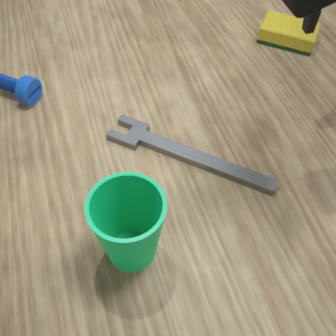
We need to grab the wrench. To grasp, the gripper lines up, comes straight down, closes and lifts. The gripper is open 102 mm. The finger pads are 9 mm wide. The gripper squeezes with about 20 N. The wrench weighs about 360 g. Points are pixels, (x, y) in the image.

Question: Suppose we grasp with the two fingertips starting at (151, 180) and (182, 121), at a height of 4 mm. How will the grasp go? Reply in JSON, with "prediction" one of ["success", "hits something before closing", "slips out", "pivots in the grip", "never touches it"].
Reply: {"prediction": "success"}
